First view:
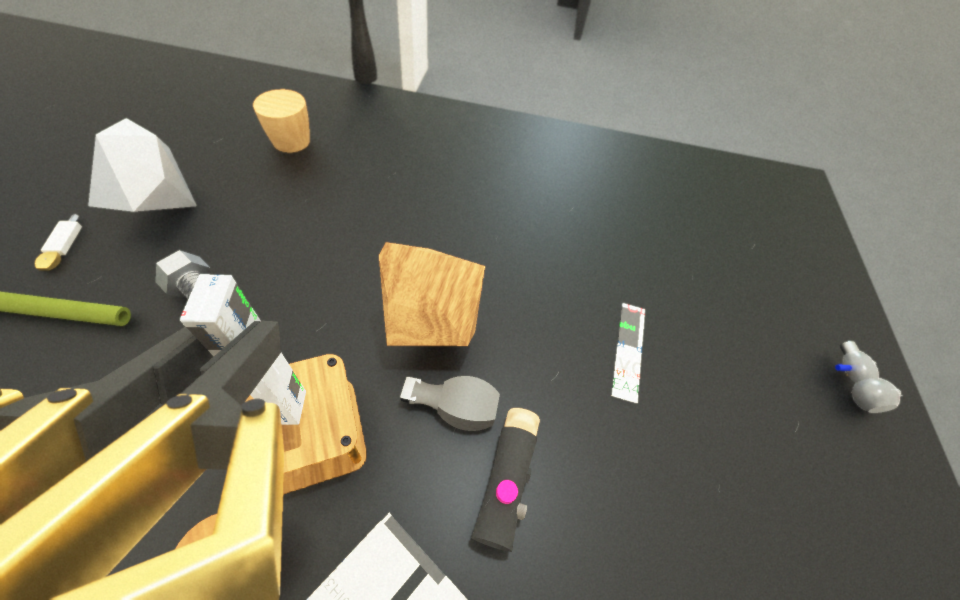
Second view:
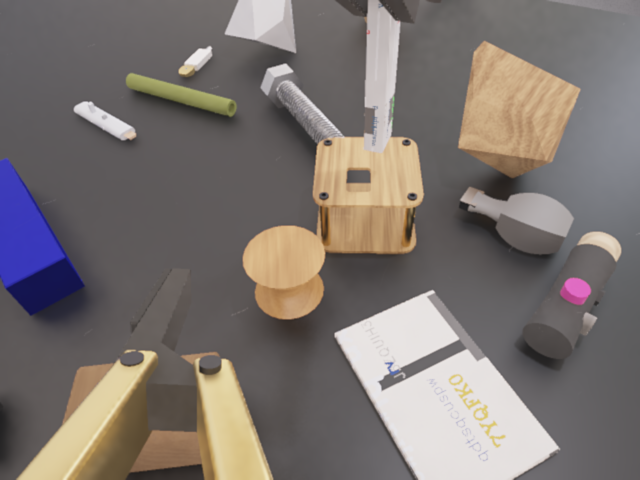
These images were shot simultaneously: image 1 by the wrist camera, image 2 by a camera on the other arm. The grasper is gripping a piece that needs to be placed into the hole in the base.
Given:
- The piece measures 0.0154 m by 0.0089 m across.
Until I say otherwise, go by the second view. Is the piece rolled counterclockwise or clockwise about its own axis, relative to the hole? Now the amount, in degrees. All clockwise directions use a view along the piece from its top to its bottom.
Clockwise, 18°

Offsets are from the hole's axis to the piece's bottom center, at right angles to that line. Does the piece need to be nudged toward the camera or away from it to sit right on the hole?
Toward it

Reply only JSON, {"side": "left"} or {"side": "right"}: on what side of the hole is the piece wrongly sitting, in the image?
{"side": "right"}

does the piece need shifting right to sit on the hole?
no
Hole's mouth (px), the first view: [286, 431]
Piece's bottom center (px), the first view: [292, 407]
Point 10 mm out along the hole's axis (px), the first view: [279, 424]
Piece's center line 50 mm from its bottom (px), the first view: [252, 356]
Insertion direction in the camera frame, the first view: [-0.09, 0.56, 0.83]
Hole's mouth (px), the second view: [358, 179]
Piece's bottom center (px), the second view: [377, 142]
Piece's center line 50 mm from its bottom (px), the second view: [383, 36]
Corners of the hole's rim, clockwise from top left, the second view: [346, 167], [370, 167], [371, 192], [345, 191]
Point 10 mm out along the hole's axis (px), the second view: [358, 163]
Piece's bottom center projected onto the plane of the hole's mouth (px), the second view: [375, 177]
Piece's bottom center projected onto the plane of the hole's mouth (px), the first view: [304, 422]

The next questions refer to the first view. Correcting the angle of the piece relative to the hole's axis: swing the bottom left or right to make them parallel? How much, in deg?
0°
